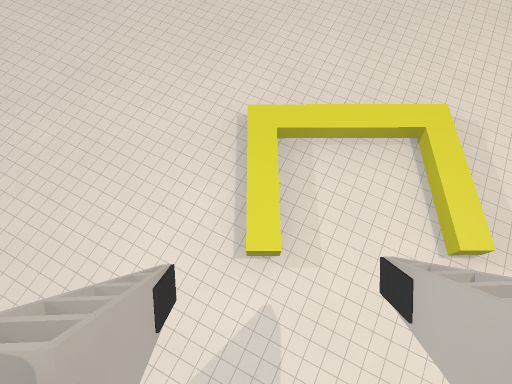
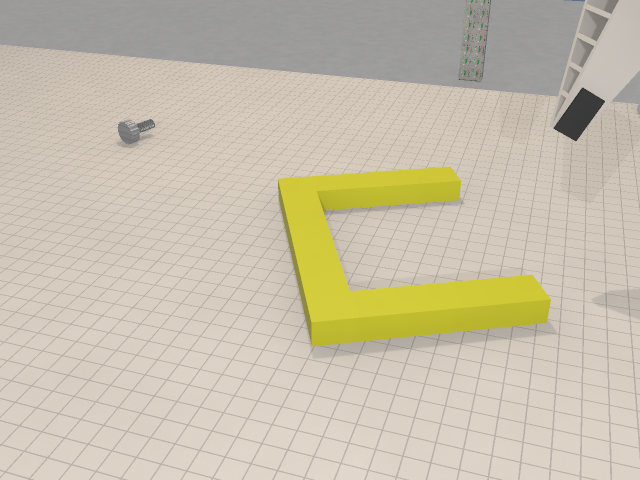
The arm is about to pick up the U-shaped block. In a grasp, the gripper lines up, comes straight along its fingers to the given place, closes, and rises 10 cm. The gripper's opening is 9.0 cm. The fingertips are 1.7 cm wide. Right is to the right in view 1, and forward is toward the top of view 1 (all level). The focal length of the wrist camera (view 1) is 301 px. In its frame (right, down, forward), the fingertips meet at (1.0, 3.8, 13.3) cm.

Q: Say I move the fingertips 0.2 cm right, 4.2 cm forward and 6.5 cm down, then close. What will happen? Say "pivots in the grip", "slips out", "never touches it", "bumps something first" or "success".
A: success
